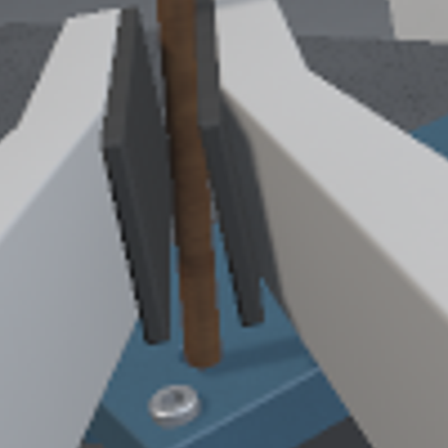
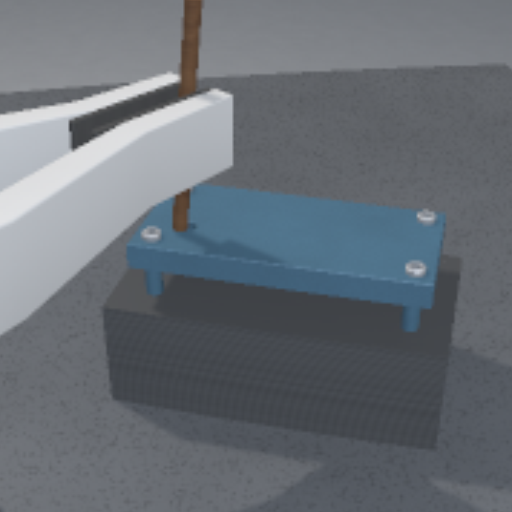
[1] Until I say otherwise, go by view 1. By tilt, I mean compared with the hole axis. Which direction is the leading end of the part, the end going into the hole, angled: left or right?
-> left

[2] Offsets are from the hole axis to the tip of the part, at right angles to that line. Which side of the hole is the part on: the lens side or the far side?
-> the lens side

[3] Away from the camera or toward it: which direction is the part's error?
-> Toward the camera.

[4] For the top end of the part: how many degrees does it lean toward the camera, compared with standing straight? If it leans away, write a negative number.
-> +2°

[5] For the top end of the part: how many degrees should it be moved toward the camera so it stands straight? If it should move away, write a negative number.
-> -2°
